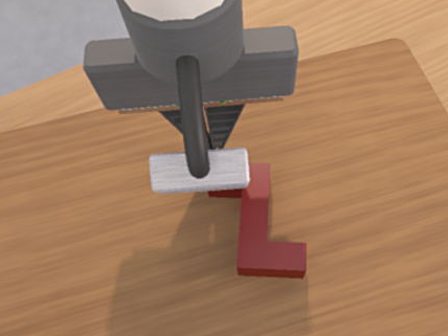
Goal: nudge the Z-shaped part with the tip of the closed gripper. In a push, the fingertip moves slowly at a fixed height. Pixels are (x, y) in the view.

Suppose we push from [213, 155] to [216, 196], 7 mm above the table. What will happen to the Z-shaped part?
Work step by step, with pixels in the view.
In the view, it goes mostly down.
The center of mass is at [254, 218].
The push's line passes left of the center of mass.
Pushing down, left of the center of mass, turns it counterclockwise.
Answer: It slides, and turns counterclockwise by about 10° (seen from above).
